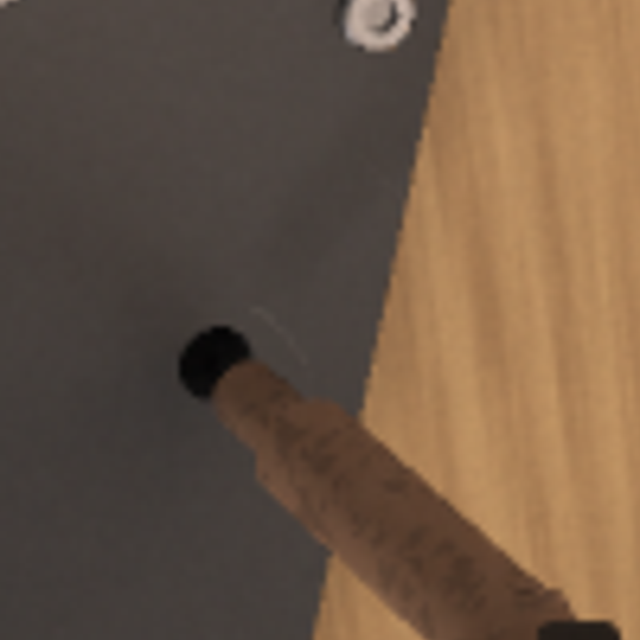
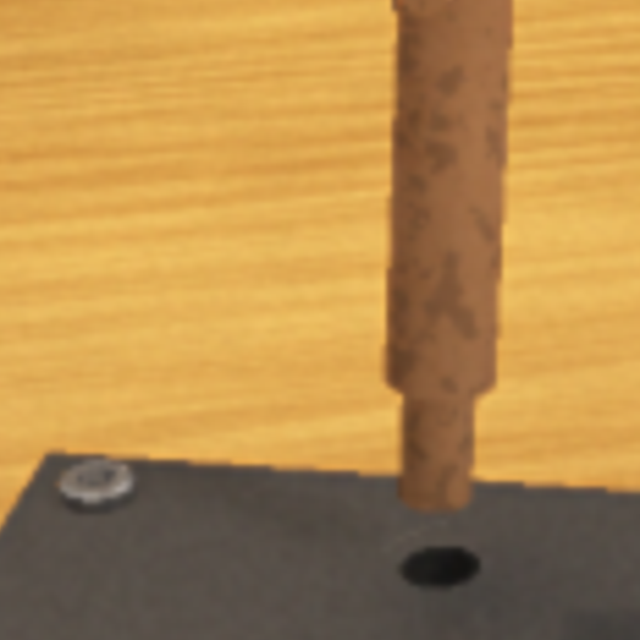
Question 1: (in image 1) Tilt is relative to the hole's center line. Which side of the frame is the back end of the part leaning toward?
Right
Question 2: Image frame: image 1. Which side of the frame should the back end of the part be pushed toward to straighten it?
Left
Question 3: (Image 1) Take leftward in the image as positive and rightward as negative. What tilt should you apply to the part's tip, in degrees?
-6.9°
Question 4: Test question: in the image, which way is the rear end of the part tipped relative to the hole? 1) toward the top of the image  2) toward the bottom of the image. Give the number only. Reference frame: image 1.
2
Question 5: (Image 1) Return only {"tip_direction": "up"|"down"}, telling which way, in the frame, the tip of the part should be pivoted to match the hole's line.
{"tip_direction": "down"}
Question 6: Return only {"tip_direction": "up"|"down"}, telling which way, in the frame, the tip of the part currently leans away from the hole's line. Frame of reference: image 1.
{"tip_direction": "up"}
